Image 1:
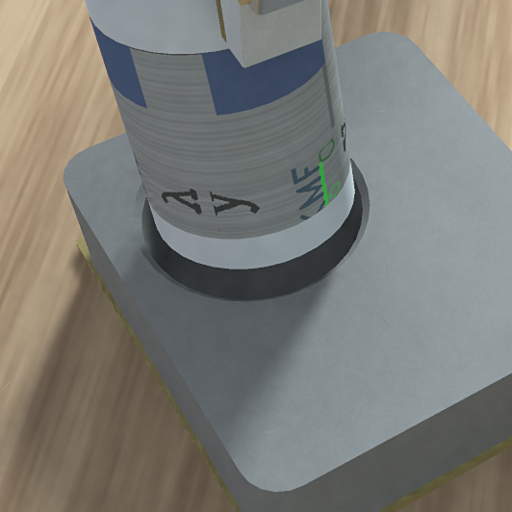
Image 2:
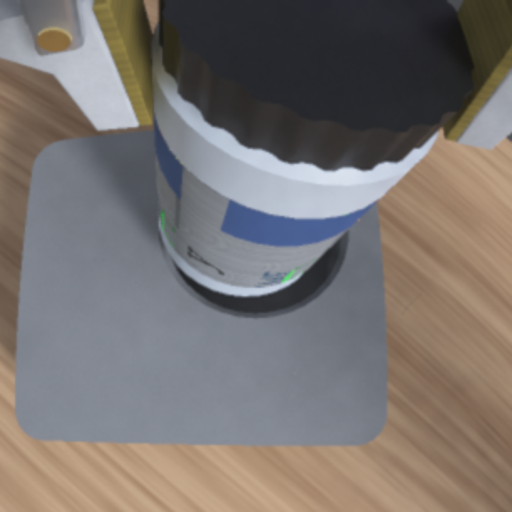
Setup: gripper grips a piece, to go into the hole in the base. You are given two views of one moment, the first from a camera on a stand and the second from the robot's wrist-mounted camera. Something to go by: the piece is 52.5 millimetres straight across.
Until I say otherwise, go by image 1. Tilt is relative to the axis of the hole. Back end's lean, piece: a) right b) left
b
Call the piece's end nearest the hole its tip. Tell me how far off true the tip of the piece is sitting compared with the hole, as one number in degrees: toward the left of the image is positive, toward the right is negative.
-2.6°
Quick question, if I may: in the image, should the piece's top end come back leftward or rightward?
It should come back 2.6° rightward.
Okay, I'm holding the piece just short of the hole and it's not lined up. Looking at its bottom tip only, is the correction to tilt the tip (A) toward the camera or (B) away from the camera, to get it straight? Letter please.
B
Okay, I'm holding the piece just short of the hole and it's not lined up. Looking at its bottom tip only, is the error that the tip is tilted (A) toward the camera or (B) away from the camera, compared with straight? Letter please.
A
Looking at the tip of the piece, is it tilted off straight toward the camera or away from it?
Toward
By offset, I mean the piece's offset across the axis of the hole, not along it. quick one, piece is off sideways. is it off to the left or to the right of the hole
to the right
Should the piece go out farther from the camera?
Yes
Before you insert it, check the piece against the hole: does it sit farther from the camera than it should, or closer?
Closer
